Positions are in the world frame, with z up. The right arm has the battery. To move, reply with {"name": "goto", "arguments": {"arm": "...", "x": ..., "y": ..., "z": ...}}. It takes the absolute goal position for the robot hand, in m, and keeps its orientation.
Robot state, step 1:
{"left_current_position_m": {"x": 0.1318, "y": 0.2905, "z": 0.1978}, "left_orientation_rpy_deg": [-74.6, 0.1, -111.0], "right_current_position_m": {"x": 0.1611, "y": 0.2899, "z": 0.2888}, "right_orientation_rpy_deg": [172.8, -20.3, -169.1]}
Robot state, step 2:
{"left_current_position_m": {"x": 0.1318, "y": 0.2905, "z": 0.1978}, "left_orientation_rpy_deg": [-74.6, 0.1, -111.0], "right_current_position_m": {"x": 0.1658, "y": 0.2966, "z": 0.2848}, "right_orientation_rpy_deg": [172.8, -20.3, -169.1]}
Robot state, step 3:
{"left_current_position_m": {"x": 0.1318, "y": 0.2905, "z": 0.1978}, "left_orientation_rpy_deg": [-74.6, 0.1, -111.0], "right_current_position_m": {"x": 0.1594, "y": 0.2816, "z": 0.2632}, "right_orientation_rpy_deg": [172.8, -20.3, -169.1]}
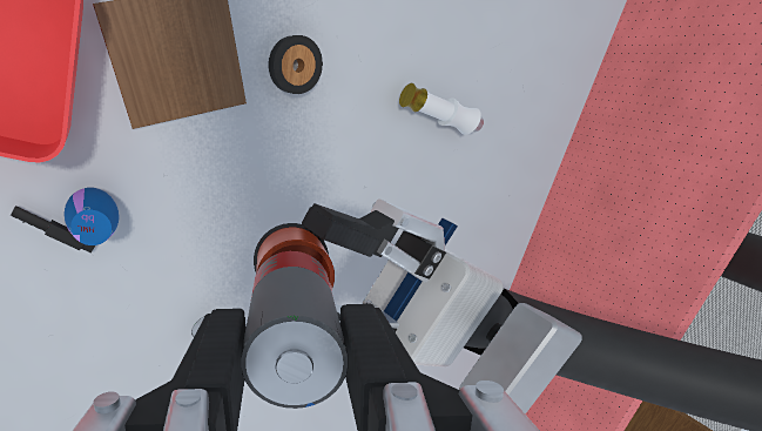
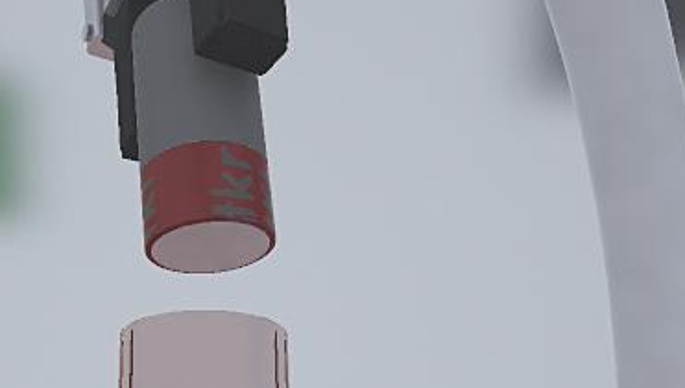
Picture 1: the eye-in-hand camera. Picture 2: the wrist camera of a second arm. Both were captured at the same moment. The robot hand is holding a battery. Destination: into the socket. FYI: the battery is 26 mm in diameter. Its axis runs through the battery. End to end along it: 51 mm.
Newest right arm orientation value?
[172.8, -20.3, -169.1]
